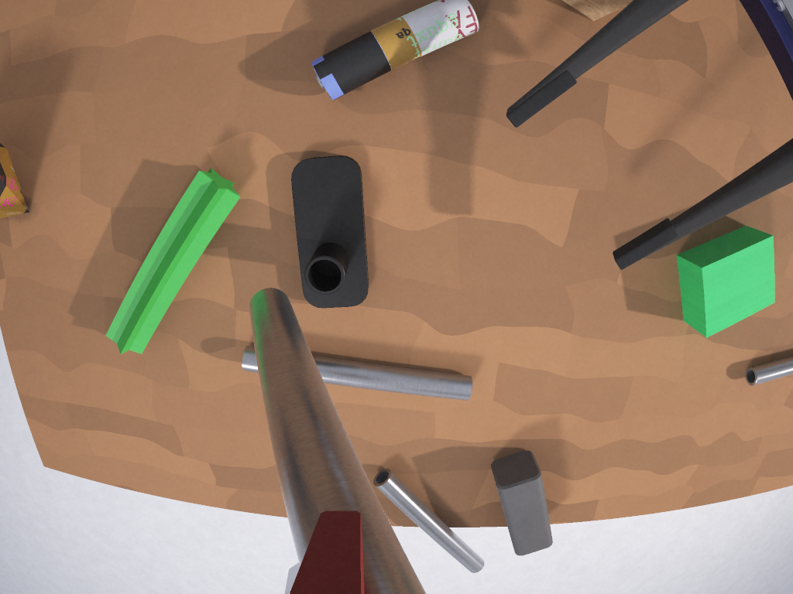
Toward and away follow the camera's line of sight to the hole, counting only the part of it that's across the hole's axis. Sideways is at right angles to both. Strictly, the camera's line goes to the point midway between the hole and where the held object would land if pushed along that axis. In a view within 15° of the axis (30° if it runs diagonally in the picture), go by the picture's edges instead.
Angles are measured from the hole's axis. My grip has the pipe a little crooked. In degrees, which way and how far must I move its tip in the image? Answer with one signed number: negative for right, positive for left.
-16°

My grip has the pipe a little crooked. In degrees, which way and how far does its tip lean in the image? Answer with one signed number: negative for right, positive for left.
16°

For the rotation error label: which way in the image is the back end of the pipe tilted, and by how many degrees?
Right, 16°

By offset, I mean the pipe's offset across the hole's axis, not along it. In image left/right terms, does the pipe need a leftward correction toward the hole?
No

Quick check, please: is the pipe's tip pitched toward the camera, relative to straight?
No

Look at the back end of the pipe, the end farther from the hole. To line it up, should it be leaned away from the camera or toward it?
Away

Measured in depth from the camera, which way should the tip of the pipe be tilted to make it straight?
Toward the camera
